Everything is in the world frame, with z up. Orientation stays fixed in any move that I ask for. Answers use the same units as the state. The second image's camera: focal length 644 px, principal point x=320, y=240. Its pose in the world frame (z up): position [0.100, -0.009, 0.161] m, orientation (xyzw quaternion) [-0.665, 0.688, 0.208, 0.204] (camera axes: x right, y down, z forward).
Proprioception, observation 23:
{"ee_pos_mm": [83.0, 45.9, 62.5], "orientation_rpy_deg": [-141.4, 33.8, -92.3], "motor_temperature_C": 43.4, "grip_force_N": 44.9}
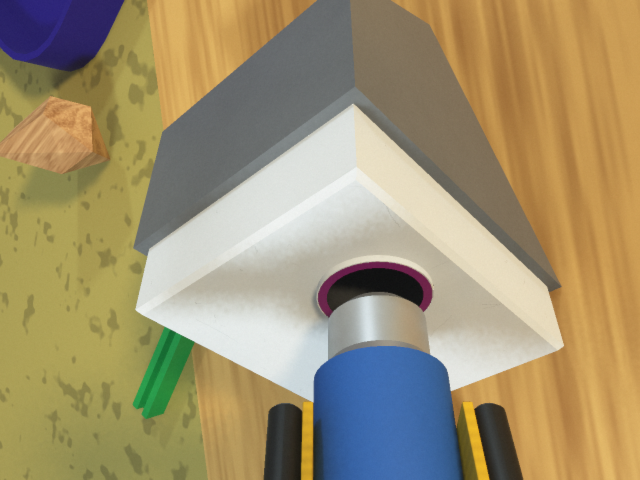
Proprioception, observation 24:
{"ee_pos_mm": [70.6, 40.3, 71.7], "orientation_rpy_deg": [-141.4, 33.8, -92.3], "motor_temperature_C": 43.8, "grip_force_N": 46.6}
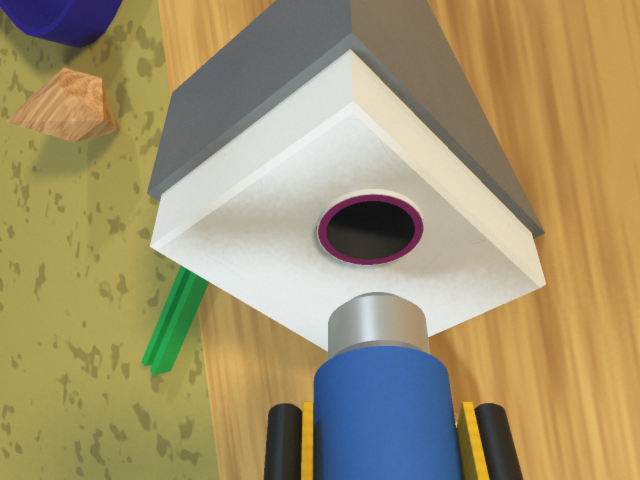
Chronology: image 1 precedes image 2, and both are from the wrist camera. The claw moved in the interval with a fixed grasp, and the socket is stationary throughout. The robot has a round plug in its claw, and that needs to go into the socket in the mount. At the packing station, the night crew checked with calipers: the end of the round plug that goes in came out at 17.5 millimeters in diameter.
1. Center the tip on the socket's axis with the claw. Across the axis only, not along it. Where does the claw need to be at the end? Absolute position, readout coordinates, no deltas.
[70.6, 40.3, 71.7]
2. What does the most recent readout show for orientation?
[-141.4, 33.8, -92.3]
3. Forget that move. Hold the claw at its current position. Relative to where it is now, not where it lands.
[0.0, 0.0, 0.0]
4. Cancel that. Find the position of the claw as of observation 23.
[83.0, 45.9, 62.5]
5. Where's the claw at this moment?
[70.6, 40.3, 71.7]
